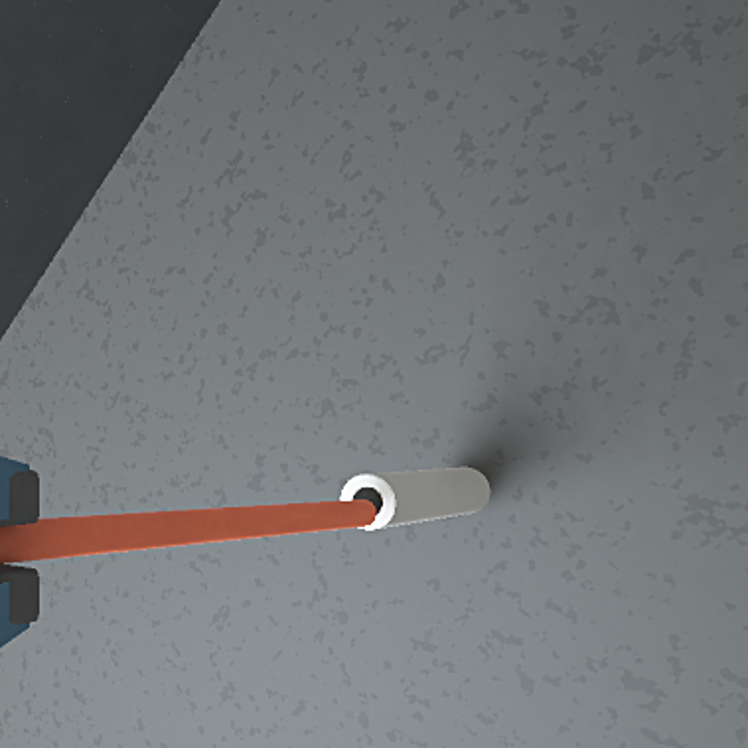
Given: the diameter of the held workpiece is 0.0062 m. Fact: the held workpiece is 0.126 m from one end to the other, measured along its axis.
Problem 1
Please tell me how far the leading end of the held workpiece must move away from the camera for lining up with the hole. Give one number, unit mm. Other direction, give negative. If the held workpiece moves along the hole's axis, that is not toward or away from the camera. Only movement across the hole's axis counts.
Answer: -1.2
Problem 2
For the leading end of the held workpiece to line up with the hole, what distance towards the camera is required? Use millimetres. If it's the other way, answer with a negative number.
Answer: 1.2
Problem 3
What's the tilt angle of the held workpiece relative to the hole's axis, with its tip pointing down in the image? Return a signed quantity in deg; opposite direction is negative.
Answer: 1
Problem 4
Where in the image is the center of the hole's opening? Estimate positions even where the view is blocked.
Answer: (366, 502)
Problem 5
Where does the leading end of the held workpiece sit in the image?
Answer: (363, 512)
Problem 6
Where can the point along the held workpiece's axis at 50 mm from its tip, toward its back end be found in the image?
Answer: (245, 522)
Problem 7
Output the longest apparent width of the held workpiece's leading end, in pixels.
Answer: 28 px
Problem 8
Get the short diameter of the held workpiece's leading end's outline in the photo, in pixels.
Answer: 26 px
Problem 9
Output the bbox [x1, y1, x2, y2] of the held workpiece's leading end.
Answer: [349, 499, 376, 526]
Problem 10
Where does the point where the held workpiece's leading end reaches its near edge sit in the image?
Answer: (376, 511)
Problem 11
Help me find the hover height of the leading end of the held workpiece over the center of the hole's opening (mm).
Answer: 0.2 mm
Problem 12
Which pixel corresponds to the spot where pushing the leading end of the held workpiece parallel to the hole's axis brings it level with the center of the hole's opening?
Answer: (363, 512)
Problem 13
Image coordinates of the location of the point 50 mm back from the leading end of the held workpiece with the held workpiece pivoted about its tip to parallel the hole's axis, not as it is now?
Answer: (247, 528)
